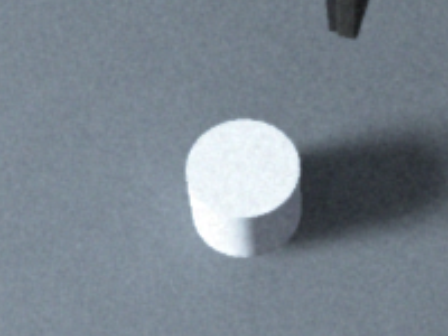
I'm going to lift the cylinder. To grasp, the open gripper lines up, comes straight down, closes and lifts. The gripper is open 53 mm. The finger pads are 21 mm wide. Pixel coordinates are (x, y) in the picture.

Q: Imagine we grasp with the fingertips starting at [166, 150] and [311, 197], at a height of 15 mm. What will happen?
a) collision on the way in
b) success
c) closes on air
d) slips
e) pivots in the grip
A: b
